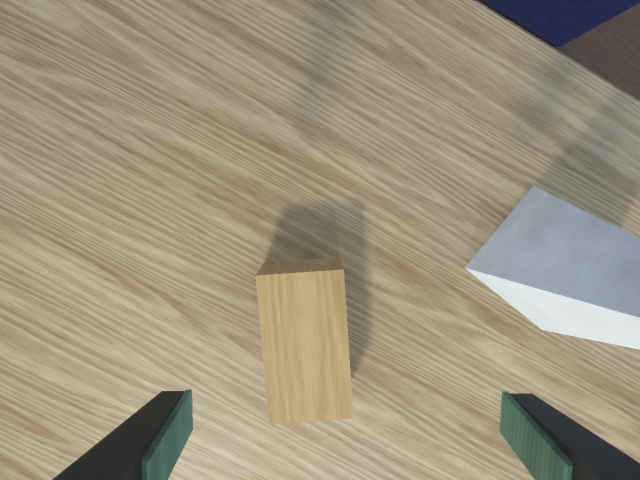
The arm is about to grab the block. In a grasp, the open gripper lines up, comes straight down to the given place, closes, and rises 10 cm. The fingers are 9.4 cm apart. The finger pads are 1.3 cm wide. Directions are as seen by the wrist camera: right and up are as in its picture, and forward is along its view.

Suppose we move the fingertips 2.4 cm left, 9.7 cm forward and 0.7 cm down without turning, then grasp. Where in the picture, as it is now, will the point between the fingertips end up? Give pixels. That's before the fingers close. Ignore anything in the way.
[290, 353]

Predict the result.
It's held firmly, and lifts cleanly.

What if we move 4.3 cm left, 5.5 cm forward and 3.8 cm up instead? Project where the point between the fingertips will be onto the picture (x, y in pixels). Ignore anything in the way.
[237, 273]

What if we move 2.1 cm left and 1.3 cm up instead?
[277, 368]
